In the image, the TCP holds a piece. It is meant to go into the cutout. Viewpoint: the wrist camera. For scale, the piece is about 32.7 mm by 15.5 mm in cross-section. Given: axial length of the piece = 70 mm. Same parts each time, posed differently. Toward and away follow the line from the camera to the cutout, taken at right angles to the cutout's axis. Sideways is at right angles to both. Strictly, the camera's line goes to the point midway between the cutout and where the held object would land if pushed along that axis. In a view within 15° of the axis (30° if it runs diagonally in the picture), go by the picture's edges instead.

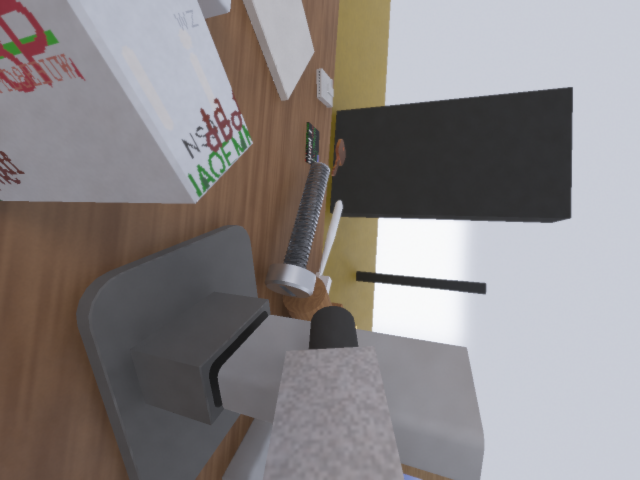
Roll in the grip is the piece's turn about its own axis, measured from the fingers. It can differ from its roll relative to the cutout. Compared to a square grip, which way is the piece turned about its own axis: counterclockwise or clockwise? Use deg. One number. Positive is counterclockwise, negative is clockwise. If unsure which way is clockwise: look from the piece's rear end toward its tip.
-4
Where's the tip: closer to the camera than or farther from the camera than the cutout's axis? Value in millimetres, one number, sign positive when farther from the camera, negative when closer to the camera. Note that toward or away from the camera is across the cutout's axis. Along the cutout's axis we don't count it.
0.4
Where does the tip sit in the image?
[251, 356]
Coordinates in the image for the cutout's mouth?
[244, 353]
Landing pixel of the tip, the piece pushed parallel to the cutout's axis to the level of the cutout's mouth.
[245, 354]
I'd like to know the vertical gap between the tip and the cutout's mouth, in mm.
2.6 mm

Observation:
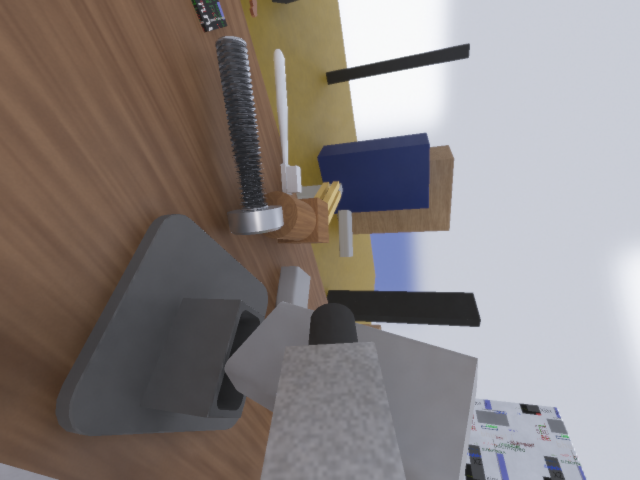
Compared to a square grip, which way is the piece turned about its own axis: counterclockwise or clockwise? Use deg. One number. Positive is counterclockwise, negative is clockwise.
12
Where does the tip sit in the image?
[263, 343]
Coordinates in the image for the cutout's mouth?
[241, 358]
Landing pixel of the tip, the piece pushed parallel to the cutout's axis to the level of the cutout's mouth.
[241, 341]
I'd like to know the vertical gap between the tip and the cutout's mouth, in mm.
9.3 mm

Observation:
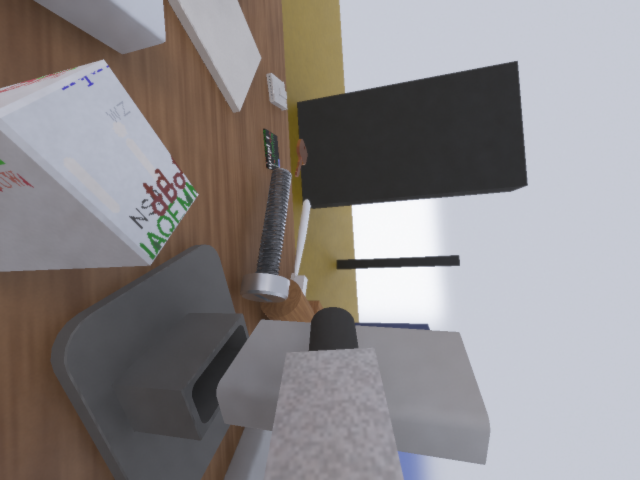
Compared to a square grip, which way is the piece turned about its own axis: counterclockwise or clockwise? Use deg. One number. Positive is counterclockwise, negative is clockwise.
0
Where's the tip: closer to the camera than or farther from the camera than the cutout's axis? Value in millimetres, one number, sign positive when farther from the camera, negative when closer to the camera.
-9.0
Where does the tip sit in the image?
[246, 365]
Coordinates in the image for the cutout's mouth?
[225, 368]
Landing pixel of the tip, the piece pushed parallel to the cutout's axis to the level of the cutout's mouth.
[212, 363]
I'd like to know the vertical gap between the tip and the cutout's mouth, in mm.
13.7 mm

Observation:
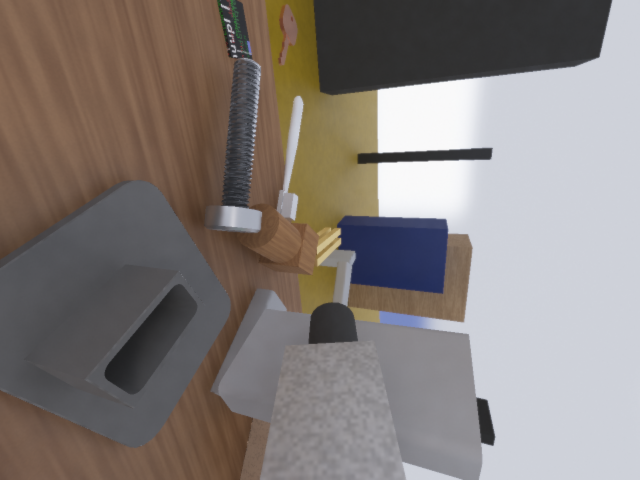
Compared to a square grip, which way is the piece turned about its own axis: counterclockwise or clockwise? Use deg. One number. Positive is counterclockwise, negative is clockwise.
14
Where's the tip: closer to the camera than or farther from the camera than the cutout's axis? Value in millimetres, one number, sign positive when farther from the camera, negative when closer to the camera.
16.5
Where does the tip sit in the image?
[252, 355]
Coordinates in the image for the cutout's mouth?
[158, 334]
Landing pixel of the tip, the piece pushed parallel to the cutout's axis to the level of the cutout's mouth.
[191, 341]
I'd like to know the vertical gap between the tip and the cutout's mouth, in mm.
27.6 mm

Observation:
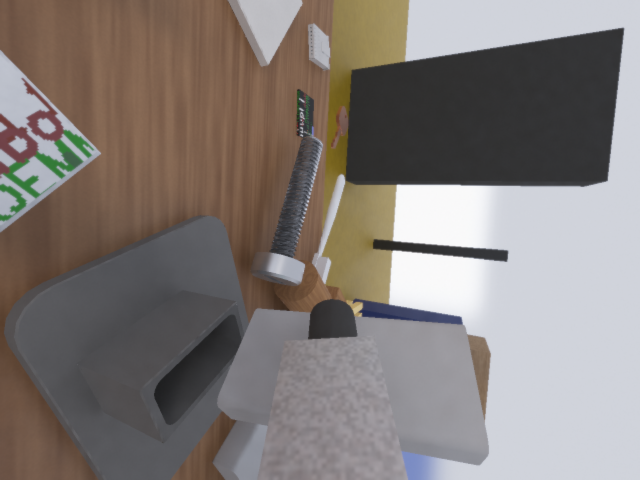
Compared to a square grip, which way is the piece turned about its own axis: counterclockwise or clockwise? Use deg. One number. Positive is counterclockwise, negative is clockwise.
21
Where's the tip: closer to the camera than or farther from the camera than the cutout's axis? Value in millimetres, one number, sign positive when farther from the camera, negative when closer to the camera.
6.5
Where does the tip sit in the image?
[246, 359]
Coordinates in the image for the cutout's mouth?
[205, 363]
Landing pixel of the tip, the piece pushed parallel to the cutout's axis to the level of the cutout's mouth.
[223, 352]
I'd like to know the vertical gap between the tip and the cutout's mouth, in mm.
10.2 mm

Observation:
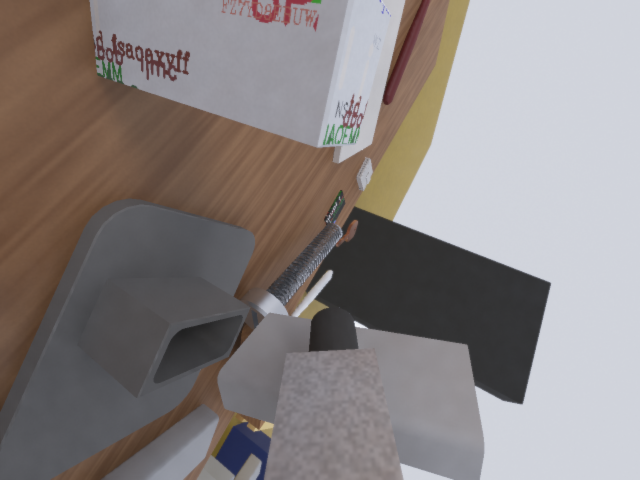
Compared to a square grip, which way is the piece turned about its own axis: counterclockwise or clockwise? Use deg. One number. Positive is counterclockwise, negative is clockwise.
0
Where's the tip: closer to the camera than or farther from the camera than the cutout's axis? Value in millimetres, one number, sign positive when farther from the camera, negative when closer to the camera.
10.0
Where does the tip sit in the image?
[251, 355]
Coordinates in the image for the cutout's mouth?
[205, 344]
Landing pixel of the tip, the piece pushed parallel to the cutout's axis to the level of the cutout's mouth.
[226, 338]
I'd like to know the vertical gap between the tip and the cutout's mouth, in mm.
11.8 mm

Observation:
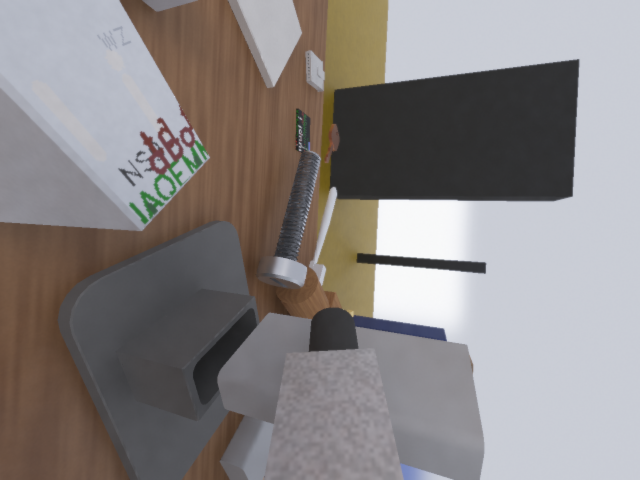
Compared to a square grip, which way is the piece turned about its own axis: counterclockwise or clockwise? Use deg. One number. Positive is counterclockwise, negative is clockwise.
0
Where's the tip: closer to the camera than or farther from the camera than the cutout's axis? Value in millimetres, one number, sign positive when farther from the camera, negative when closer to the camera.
0.0
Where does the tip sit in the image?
[251, 355]
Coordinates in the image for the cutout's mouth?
[231, 350]
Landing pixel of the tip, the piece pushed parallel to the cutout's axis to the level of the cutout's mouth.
[231, 350]
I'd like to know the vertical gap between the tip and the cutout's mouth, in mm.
8.5 mm
